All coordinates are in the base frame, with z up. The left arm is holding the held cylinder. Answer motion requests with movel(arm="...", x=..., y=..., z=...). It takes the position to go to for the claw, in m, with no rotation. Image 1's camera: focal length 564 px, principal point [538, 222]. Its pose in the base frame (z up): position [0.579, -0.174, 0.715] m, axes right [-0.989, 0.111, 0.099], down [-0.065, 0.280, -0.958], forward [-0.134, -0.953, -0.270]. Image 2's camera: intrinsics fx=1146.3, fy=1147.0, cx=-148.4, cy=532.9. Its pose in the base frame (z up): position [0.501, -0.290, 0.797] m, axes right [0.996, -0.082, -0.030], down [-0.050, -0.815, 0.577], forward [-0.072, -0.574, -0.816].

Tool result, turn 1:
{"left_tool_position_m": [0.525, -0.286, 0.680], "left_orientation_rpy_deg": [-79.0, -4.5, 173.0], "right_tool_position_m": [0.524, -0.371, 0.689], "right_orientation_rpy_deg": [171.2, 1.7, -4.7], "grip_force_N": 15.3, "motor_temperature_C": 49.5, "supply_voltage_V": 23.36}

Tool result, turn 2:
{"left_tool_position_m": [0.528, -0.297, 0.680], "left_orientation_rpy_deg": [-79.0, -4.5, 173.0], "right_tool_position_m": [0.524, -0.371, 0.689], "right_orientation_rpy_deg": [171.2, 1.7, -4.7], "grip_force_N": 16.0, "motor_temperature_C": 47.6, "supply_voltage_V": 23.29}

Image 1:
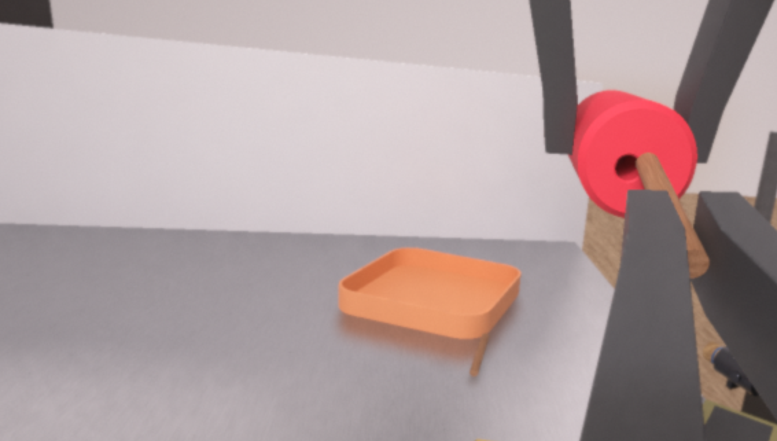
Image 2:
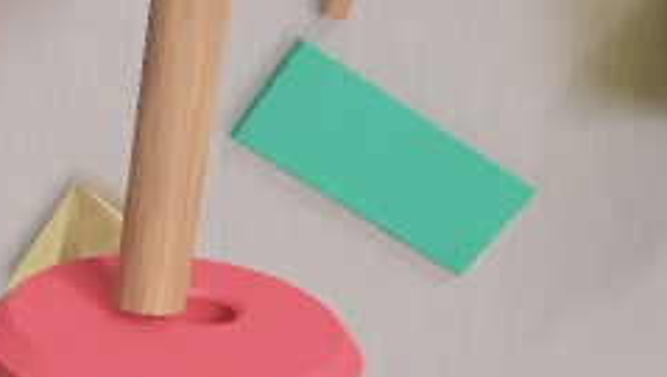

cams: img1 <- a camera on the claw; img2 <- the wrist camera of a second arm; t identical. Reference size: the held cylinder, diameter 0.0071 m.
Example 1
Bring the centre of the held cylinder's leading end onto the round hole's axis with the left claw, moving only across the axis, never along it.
movel(arm="left", x=0.533, y=-0.297, z=0.678)
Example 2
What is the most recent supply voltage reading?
23.29 V
